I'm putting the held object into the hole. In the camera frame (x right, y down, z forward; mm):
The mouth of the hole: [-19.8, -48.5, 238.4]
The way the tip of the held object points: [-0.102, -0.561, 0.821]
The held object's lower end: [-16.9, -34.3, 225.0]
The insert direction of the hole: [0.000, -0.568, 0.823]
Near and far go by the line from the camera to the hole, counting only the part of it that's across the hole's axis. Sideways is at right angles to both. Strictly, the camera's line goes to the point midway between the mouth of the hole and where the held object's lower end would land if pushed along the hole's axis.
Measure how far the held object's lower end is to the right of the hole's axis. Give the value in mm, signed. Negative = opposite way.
3.7
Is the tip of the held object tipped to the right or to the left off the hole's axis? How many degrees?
Left, 6 degrees
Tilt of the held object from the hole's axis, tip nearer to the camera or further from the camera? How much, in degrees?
Further, 1 degree
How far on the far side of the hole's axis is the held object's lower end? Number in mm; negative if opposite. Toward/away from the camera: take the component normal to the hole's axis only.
3.5
